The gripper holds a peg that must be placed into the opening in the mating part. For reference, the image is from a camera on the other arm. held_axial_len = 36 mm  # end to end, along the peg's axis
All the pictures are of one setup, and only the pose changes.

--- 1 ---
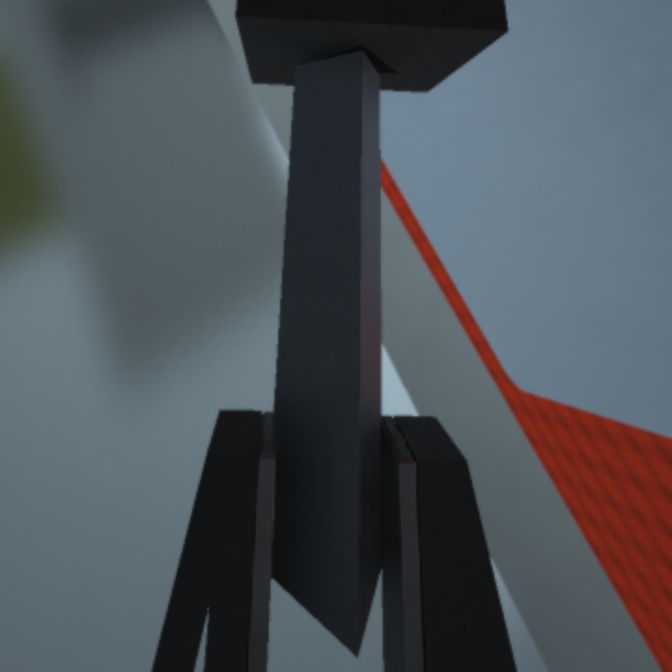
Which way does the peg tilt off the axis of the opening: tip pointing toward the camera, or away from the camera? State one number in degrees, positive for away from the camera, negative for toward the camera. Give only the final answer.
0
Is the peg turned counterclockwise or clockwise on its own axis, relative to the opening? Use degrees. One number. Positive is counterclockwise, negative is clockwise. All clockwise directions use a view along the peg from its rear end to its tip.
-10
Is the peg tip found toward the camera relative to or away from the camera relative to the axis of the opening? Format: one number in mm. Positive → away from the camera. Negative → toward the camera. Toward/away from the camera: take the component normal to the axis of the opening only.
-3.1
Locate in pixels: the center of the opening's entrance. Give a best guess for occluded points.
(352, 63)
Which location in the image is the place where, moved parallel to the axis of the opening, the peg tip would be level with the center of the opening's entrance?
(345, 54)
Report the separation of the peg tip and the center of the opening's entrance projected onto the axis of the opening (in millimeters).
1.0 mm

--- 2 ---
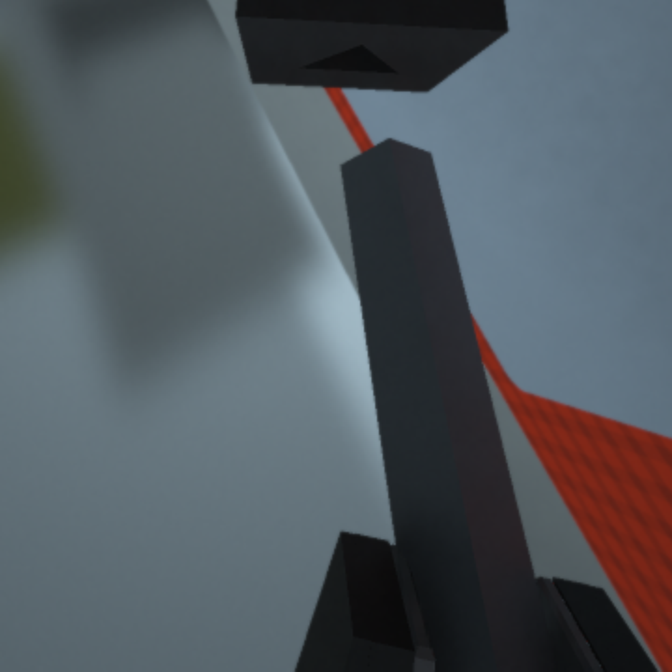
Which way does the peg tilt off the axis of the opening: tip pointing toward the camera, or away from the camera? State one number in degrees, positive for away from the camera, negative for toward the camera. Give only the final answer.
8
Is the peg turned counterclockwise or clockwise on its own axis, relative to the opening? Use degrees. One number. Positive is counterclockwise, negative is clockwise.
8
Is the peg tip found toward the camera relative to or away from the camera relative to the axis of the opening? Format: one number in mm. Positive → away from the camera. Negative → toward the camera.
-1.3
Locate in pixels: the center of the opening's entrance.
(352, 63)
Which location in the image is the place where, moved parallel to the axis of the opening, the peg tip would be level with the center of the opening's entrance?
(384, 59)
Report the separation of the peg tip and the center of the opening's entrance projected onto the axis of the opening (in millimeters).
8.7 mm

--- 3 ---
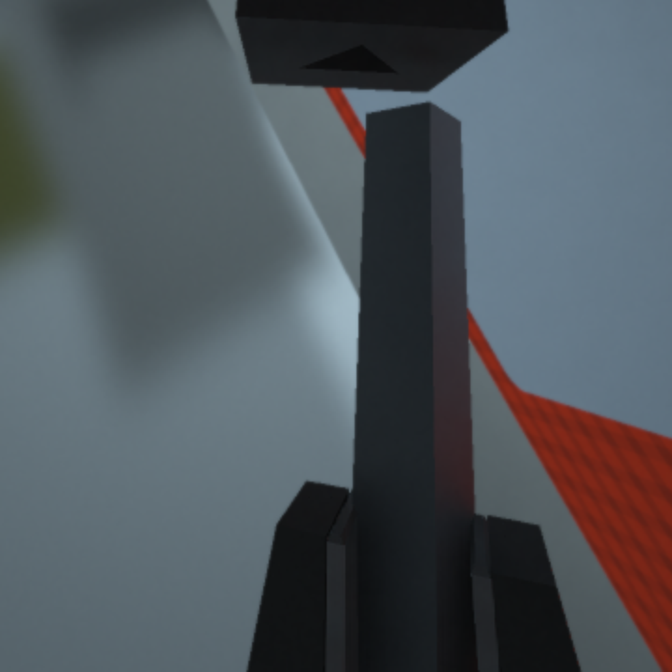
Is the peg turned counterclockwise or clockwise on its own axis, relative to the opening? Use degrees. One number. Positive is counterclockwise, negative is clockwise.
4
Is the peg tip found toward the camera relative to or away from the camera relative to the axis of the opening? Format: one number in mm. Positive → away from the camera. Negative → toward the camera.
-3.2
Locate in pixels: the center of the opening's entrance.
(352, 63)
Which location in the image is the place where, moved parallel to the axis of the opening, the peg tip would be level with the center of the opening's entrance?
(415, 53)
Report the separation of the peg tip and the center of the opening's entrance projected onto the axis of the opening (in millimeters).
5.4 mm
